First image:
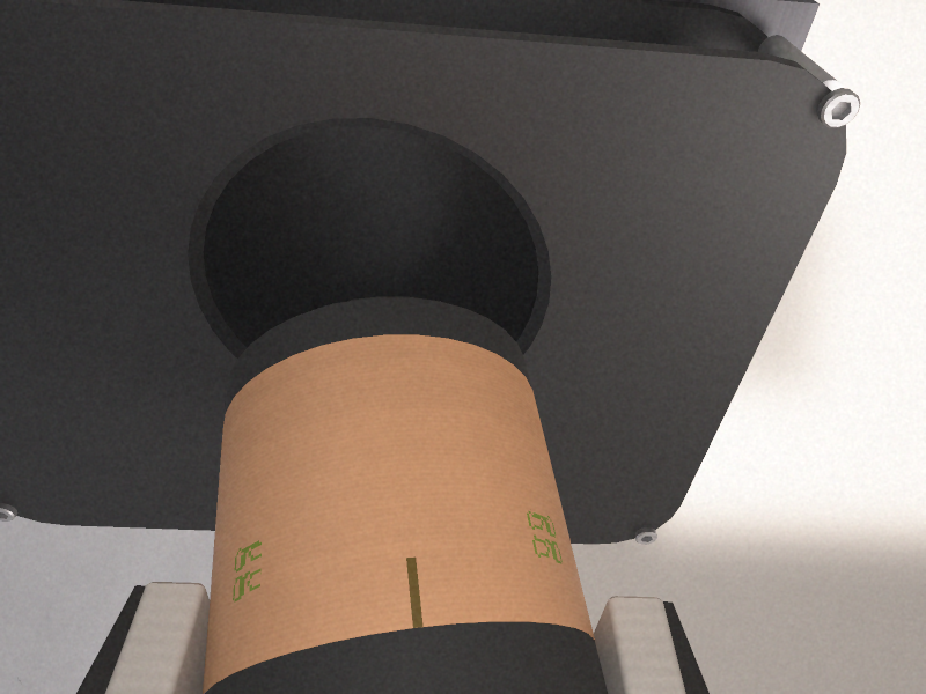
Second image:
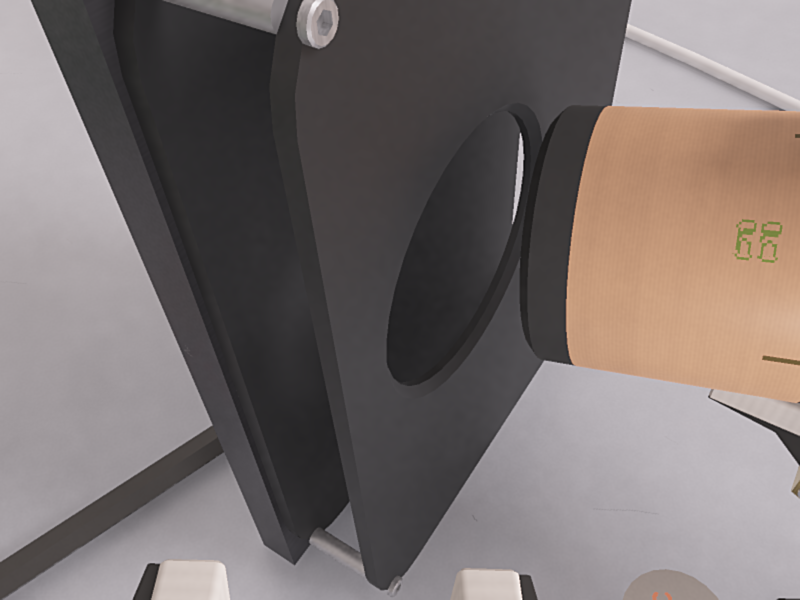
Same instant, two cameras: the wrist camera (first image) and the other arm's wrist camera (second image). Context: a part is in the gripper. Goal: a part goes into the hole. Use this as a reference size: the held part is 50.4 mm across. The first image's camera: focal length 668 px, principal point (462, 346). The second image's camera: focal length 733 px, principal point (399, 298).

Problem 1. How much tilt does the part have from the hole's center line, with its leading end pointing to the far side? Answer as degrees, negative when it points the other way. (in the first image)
-11

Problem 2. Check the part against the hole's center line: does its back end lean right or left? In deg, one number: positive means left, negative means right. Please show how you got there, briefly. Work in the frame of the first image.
Leading end at (380, 385)
30 mm back along its center line: (395, 554)
If it were straight, that would be at (363, 535)
The difference has a component of 36.3 px right
At about 7.01 px/mm, that's 36.3 / 7.01 = 5.2 mm
Its back end leans asin(5.2 / 30) = 10° that way, so its leading end points left
So: -10

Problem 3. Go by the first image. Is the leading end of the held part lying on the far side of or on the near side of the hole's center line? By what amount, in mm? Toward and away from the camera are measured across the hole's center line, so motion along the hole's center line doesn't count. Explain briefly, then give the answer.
The first image: leading end at (380, 385), hole at (372, 292)
The second image: leading end at (551, 234), hole at (473, 257)
Let g be the gap along the axis, d the offset away from the first image's camera, and s the offset to the right in the first image
s ≈ 3.6 mm
In the first image it looks 15.7 mm out along the axis: 0.6 g + 0.8 d - 0.02 s = 15.7
In the second image it looks 12.7 mm out along the axis: 0.94 g + 0.25 d - 0.22 s = 12.7
Solving: g = 11.4 mm, d = 11.2 mm
So: 11.2 mm to the far side
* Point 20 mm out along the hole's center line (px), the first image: (360, 369)
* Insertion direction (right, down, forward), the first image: [-0.01, -0.65, 0.76]
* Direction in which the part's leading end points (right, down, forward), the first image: [-0.15, -0.79, 0.59]
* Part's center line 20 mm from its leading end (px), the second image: (655, 244)
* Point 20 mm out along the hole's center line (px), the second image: (565, 294)
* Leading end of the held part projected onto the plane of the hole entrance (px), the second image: (500, 215)
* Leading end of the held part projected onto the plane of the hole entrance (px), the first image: (385, 343)
